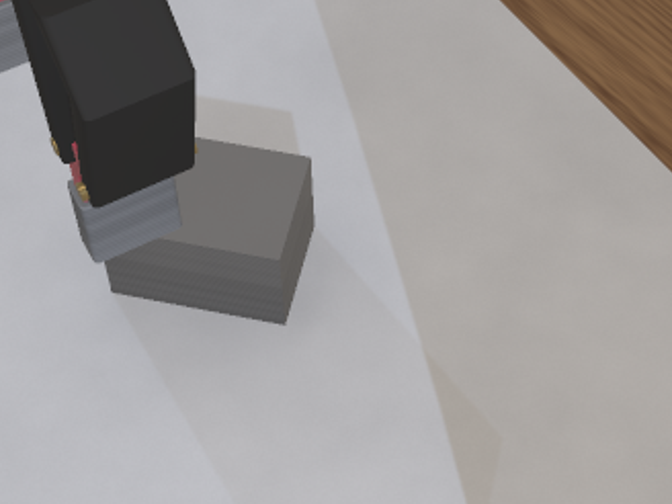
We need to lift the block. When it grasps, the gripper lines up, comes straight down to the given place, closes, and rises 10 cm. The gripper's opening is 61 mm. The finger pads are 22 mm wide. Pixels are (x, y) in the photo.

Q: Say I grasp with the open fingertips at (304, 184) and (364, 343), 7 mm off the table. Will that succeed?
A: No
